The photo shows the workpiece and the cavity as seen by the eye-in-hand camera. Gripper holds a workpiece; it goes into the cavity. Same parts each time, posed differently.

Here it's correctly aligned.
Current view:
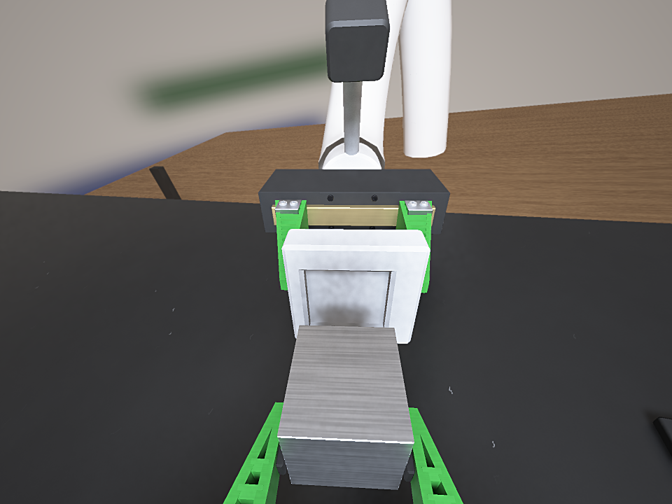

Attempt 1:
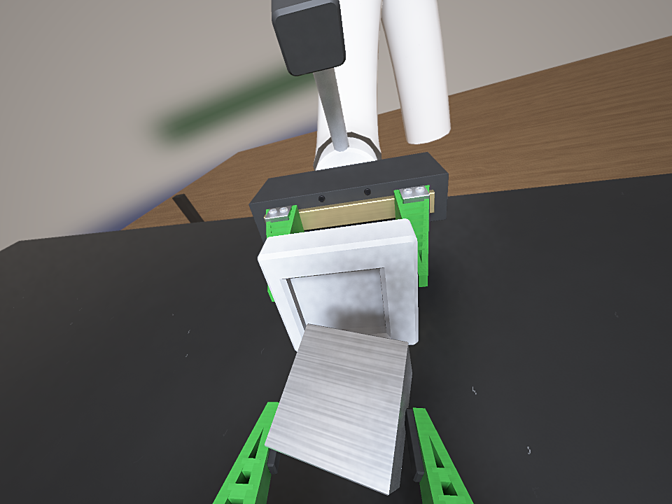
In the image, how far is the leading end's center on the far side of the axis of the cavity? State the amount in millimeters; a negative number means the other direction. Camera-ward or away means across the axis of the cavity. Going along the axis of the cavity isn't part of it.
-1.5

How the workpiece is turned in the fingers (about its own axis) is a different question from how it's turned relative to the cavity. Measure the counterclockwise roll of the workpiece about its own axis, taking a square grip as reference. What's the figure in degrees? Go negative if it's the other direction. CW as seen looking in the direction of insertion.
+13

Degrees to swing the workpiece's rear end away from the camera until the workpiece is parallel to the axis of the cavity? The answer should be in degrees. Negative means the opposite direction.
-21
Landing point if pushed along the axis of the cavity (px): (361, 308)

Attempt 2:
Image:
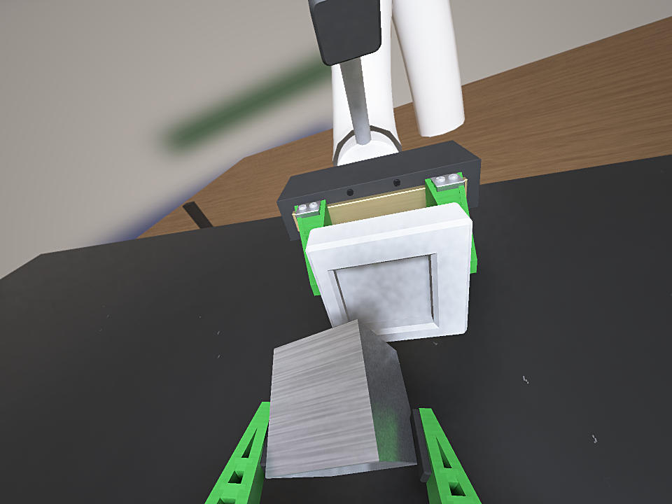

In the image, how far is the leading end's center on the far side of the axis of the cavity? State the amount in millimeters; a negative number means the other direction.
+3.9

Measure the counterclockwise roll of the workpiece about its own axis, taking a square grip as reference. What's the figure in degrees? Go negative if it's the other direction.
+30

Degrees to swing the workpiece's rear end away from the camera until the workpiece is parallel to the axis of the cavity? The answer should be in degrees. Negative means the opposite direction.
-15
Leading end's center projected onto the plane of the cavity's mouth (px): (340, 309)

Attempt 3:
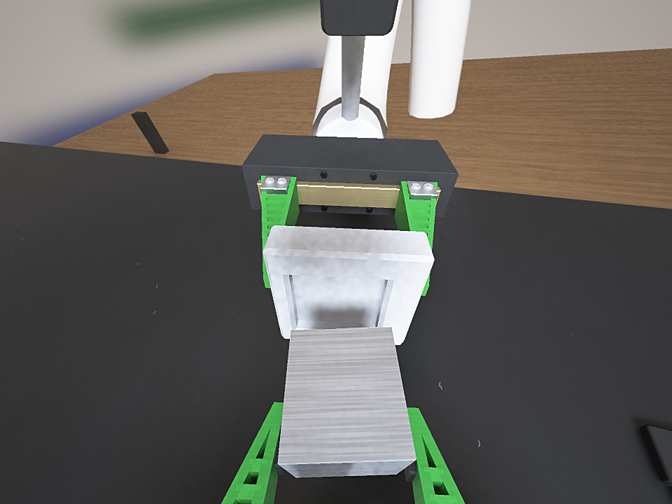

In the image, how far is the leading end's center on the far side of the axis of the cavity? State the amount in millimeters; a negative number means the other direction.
-0.2

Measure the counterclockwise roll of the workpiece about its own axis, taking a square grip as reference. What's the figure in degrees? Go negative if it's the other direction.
0

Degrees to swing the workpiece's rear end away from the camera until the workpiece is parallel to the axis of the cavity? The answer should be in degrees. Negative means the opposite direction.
-3
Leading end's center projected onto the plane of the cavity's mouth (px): (342, 309)
